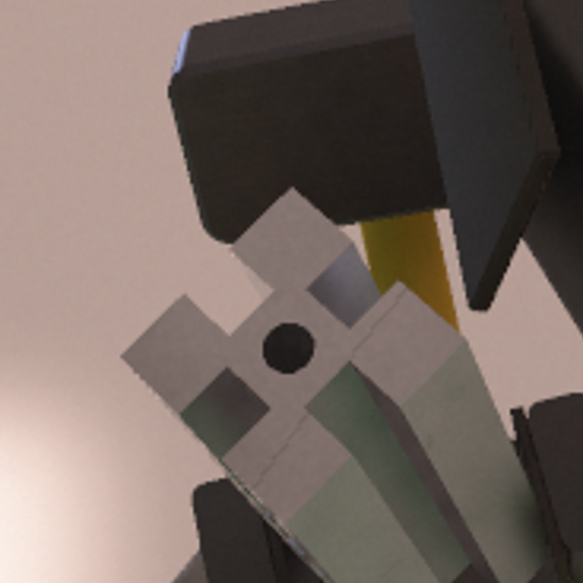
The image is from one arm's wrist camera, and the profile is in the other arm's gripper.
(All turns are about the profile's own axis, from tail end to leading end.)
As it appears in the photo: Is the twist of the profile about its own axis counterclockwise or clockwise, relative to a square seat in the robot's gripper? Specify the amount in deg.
counterclockwise, 32°
